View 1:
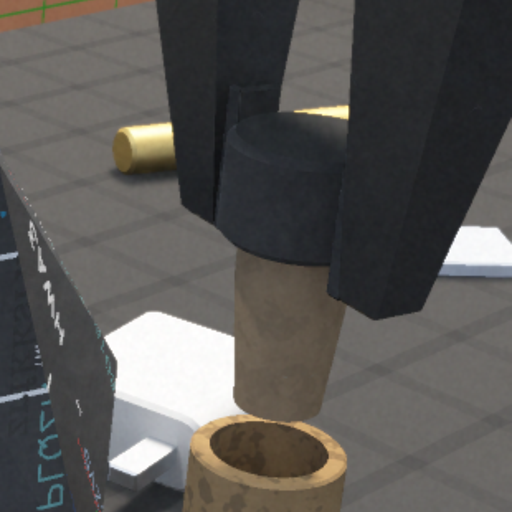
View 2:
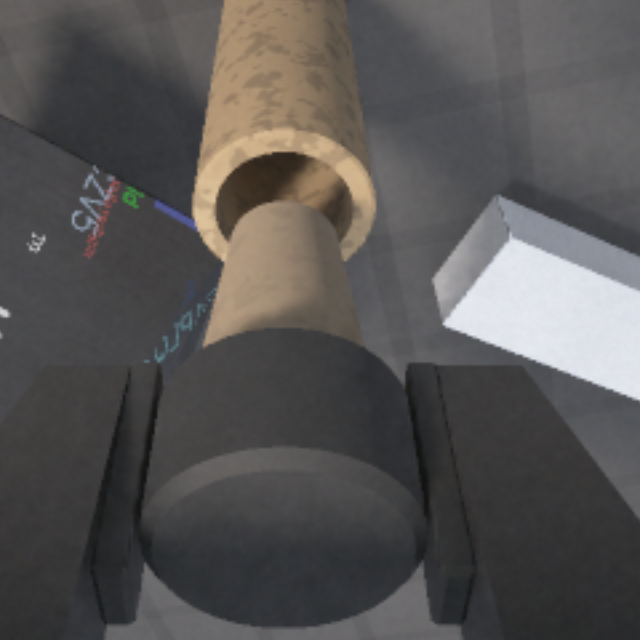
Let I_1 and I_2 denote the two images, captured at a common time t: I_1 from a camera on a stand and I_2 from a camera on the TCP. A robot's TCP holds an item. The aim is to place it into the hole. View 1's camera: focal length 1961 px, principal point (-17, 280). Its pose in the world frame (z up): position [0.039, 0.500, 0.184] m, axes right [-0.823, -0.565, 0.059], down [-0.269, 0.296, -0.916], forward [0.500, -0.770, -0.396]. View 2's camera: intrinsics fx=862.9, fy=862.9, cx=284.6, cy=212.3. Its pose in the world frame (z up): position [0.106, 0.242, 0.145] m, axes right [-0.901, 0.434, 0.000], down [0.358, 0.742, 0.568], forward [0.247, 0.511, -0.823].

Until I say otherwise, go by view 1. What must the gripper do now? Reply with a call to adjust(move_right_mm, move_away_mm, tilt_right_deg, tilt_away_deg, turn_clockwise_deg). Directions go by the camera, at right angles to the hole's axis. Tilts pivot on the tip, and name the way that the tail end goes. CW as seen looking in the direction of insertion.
adjust(-0.2, -0.2, 0, 0, 0)
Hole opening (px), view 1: (268, 448)
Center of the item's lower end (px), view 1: (276, 402)
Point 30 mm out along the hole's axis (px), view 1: (297, 233)
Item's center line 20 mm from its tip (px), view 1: (295, 258)
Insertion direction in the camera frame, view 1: [-0.06, 0.92, 0.40]
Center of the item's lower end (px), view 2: (284, 245)
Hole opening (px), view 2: (284, 211)
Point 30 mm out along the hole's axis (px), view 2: (284, 419)
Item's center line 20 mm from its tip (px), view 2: (283, 387)
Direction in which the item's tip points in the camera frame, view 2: [0.00, -0.57, 0.82]
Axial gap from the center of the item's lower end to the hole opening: 6.7 mm
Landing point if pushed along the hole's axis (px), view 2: (284, 209)
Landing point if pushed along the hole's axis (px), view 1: (270, 448)
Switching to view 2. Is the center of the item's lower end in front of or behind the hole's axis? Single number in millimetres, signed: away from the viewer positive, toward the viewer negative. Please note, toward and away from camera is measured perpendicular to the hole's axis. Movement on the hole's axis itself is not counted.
-0.3
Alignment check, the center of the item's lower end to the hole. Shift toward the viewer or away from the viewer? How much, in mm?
0.3 mm away
